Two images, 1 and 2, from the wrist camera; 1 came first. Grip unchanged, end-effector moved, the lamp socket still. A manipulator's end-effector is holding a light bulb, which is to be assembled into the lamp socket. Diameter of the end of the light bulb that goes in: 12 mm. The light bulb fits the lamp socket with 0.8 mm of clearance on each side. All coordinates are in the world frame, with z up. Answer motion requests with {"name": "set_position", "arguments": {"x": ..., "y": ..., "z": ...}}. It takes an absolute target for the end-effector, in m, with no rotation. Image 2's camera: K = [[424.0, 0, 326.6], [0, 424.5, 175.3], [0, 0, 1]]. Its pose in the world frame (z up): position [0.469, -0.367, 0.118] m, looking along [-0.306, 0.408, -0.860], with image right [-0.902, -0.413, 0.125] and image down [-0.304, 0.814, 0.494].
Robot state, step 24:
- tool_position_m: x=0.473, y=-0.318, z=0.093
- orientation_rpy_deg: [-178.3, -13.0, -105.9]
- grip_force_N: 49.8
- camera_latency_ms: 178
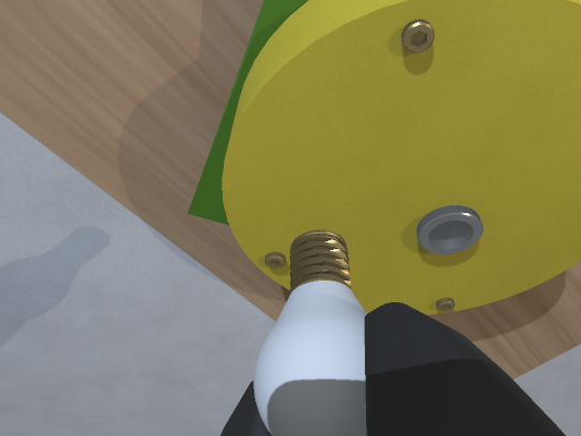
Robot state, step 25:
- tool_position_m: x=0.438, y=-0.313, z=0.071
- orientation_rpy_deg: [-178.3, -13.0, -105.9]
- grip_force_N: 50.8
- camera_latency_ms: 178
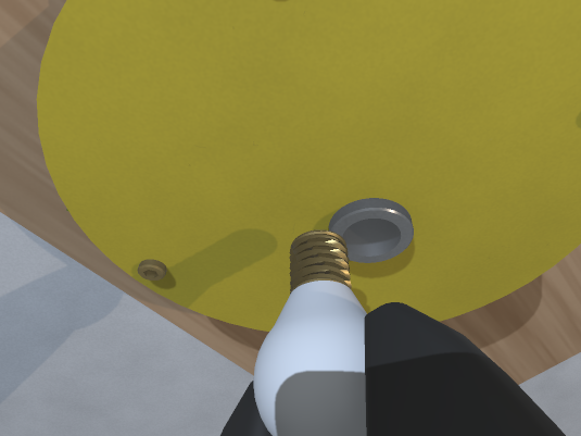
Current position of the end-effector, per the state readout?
x=0.438, y=-0.313, z=0.071
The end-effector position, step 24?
x=0.473, y=-0.318, z=0.093
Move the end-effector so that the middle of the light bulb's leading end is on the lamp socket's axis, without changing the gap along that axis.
{"name": "set_position", "arguments": {"x": 0.424, "y": -0.313, "z": 0.071}}
